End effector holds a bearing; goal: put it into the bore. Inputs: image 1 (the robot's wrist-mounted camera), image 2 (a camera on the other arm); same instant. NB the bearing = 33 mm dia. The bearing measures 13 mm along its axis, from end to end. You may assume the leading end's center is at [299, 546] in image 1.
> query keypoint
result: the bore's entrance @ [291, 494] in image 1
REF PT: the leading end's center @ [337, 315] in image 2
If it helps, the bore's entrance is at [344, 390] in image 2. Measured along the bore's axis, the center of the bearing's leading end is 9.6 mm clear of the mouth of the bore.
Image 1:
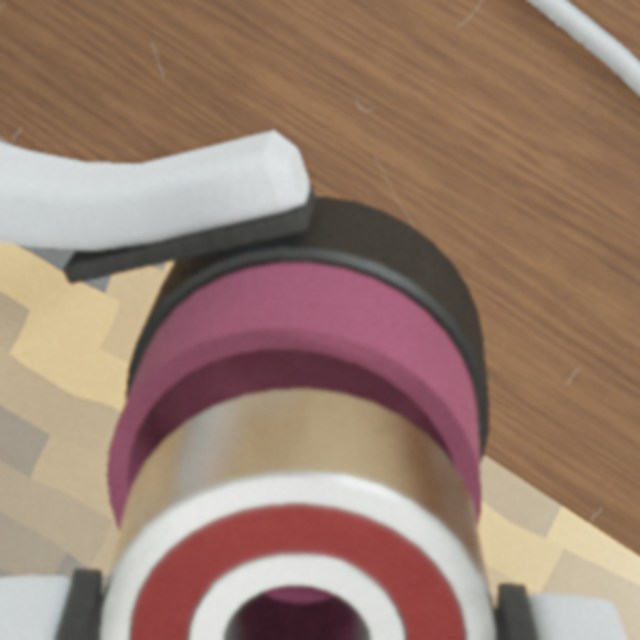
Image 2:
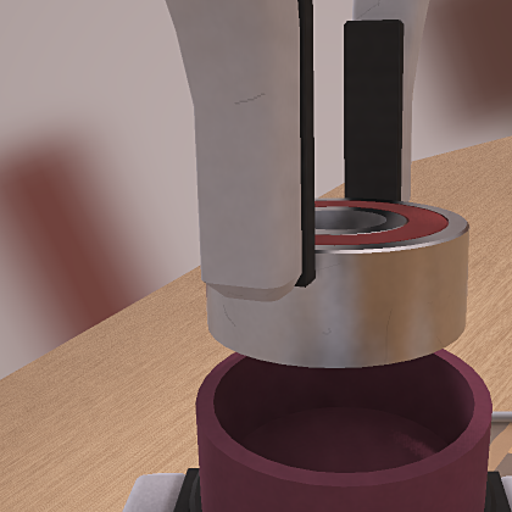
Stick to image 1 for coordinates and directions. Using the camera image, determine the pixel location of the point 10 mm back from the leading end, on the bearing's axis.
[297, 622]
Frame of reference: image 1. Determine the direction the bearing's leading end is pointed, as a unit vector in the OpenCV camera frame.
[0.03, -0.31, 0.95]
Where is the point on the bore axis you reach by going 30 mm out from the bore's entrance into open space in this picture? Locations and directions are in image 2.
[346, 165]
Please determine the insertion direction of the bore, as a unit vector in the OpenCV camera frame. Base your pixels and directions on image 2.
[-0.01, 0.96, 0.28]
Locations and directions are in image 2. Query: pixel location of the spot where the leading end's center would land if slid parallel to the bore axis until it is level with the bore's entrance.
[336, 382]
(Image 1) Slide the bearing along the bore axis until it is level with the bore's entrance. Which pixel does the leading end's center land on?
[309, 482]
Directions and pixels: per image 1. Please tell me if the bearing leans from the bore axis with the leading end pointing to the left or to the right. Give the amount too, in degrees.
4° left
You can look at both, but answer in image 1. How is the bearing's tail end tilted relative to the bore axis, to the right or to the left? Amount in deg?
4° right
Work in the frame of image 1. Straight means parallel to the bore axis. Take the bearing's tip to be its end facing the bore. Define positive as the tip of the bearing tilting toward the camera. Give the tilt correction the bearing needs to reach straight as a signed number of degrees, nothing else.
3
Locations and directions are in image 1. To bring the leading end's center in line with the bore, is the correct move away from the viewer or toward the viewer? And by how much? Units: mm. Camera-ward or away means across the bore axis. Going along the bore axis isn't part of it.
1.9 mm away
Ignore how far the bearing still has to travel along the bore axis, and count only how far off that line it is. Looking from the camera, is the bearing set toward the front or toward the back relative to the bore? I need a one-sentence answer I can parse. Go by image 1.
It is set toward the front.
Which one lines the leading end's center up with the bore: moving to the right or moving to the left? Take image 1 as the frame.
left
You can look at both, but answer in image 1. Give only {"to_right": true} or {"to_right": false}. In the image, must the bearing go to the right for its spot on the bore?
{"to_right": false}
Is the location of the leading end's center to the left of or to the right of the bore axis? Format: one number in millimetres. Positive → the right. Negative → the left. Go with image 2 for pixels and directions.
-1.0
